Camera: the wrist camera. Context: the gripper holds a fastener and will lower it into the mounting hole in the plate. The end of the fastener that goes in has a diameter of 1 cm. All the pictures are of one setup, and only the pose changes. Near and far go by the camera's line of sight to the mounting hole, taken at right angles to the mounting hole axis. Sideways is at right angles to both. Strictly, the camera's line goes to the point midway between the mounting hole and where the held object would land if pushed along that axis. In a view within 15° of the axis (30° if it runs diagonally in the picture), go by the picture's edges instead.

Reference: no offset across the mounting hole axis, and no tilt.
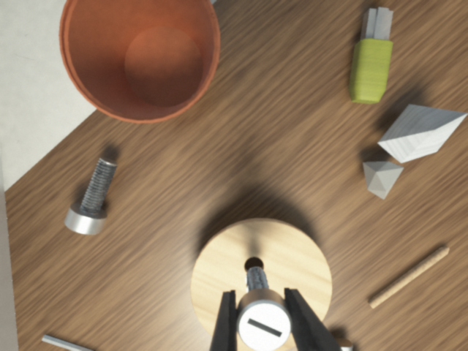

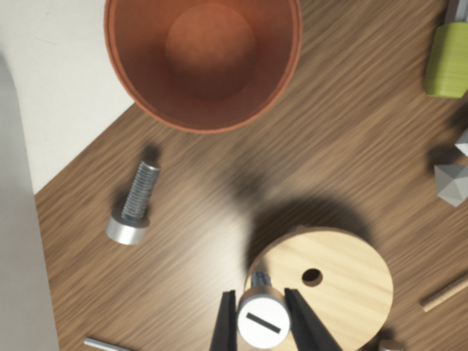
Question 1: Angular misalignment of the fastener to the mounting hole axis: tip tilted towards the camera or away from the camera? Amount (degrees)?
13° away

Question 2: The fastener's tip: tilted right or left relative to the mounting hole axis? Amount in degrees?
0°
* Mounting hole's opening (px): [312, 277]
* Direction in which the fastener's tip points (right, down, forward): [0.07, -0.02, 1.00]

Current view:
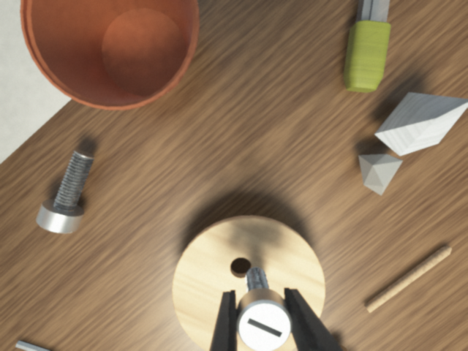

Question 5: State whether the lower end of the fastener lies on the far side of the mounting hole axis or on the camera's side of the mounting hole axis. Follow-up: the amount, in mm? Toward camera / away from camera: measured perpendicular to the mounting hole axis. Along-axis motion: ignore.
5.0 mm to the far side

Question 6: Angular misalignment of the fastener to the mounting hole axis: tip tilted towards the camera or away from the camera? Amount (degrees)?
0°

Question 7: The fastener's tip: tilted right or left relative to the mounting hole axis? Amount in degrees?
0°
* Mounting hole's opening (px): [240, 267]
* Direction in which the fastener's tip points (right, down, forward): [-0.01, -0.12, 0.99]

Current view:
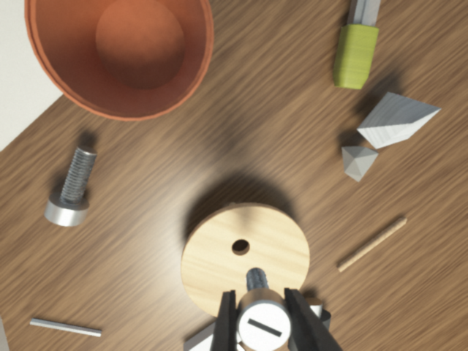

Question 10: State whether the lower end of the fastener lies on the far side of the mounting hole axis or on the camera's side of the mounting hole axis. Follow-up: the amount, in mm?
2.8 mm to the far side

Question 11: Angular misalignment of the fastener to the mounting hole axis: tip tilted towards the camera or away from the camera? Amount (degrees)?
12° away

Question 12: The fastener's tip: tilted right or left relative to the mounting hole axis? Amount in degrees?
4° right
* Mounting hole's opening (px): [240, 247]
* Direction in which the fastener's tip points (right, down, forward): [-0.01, -0.12, 0.99]

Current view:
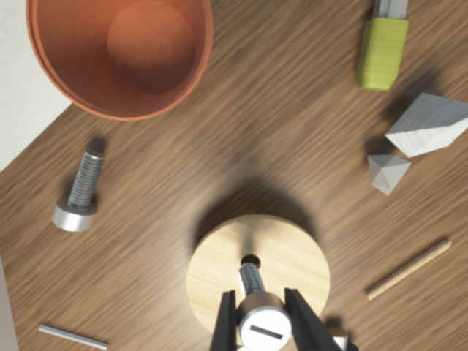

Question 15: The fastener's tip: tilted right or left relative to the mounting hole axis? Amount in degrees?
6° left
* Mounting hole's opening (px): [250, 263]
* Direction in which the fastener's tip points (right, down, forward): [-0.12, -0.22, 0.97]

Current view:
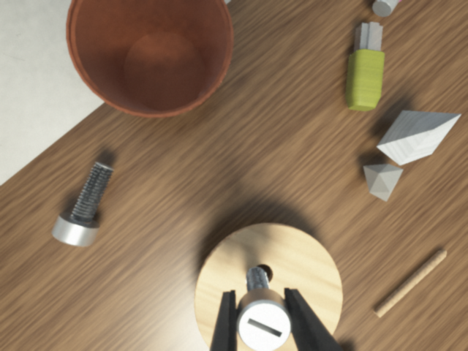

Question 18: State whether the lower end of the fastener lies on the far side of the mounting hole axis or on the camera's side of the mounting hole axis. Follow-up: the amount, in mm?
1.8 mm to the camera's side

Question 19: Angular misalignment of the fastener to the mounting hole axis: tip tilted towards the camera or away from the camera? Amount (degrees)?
3° towards

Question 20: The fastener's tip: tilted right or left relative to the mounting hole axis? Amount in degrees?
8° right
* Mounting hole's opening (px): [262, 274]
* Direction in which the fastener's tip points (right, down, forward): [-0.01, -0.12, 0.99]

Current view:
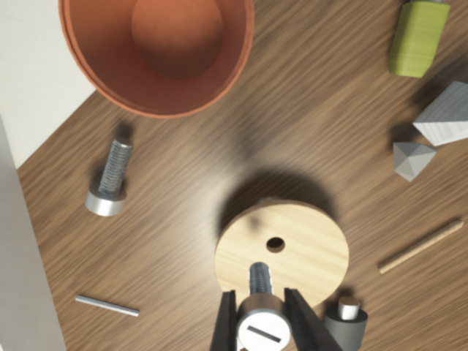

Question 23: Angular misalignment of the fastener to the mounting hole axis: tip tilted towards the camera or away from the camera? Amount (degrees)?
7° away

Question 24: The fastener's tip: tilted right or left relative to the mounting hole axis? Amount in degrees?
2° right
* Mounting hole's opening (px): [275, 245]
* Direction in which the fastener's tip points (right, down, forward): [0.04, -0.26, 0.96]

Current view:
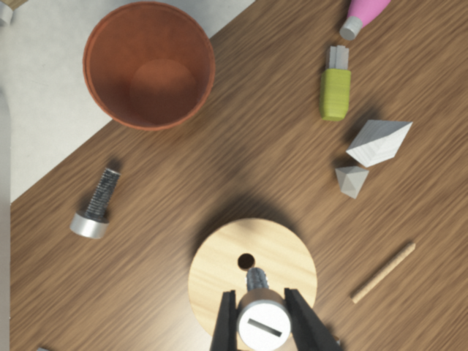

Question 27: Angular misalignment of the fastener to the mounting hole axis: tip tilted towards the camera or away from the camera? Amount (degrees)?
6° towards

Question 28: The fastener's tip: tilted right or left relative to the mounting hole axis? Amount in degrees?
7° right
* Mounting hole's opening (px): [246, 262]
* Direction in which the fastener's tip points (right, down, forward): [-0.01, -0.12, 0.99]
